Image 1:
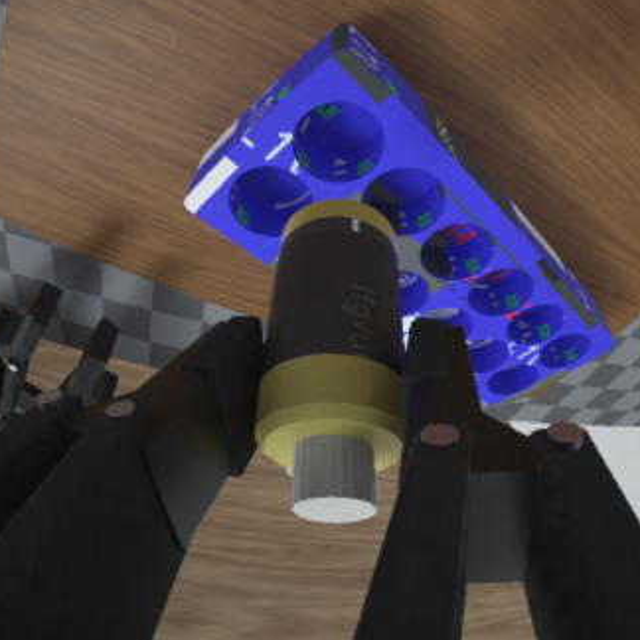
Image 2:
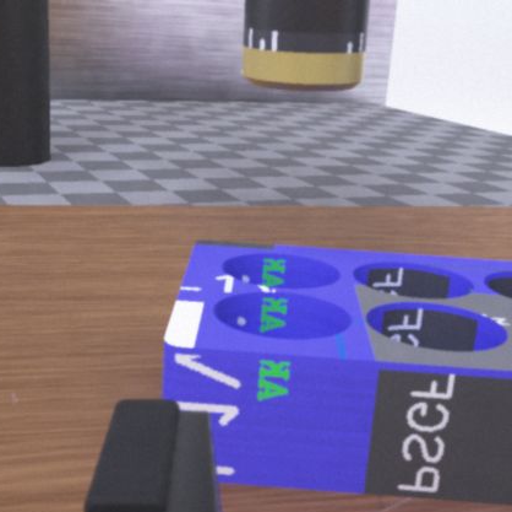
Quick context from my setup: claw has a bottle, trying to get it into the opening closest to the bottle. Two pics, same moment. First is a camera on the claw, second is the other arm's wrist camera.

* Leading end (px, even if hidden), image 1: (339, 240)
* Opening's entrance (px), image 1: (338, 144)
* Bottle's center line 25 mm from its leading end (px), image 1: (335, 311)
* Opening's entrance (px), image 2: (281, 270)
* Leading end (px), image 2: (302, 84)
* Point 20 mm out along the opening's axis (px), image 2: (287, 197)
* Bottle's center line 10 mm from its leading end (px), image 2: (304, 43)
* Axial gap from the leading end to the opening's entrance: 49.2 mm
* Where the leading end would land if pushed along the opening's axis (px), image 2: (286, 271)
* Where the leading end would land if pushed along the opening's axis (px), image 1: (339, 147)

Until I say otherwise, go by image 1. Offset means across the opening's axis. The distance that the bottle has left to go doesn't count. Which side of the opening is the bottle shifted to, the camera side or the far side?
The far side, 1.5 mm.

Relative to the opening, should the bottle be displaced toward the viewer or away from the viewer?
Toward the viewer

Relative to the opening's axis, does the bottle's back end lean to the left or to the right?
Left

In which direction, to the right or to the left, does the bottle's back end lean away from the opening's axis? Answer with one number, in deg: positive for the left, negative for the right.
+3

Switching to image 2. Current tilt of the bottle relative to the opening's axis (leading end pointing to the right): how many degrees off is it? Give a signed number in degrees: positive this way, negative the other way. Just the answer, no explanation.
+1
